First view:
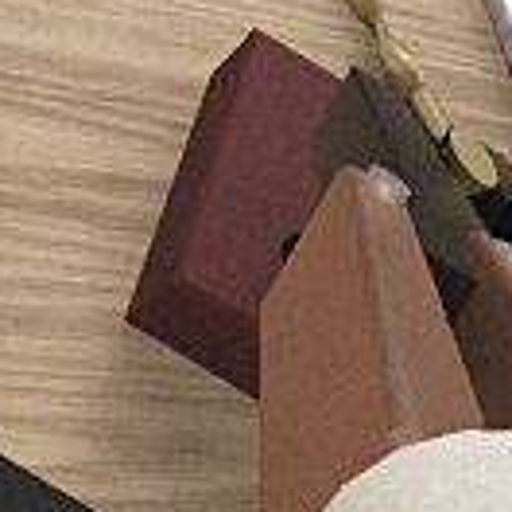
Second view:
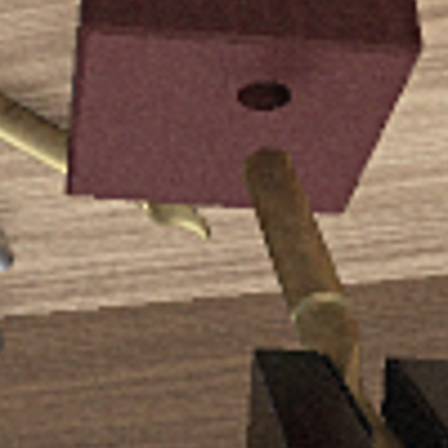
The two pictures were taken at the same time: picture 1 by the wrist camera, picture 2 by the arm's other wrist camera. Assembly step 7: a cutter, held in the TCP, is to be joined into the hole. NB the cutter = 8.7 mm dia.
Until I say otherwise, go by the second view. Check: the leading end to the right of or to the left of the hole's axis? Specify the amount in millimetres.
0 mm
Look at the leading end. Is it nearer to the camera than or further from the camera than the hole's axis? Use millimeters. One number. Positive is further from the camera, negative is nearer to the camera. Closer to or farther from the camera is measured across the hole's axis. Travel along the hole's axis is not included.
6
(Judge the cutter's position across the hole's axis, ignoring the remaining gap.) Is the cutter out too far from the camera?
Yes
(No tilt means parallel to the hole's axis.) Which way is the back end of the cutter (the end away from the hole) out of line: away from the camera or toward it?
Toward it
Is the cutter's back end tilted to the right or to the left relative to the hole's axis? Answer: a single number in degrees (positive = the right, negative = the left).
12.1
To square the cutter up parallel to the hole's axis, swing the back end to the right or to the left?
left
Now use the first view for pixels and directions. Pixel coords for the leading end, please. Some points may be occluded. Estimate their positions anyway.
(330, 210)
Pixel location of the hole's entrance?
(302, 258)
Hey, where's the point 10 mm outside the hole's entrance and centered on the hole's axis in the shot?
(328, 240)
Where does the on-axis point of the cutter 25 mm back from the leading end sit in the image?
(368, 196)
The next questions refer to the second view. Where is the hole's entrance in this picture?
(264, 96)
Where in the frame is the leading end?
(265, 164)
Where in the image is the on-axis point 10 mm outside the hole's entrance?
(267, 148)
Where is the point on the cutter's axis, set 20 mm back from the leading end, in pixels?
(298, 252)
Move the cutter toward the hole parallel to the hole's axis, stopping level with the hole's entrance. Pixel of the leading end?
(262, 114)
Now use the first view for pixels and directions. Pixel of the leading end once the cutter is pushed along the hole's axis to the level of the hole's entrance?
(306, 228)
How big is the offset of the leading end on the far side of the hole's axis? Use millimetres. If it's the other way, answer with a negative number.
4
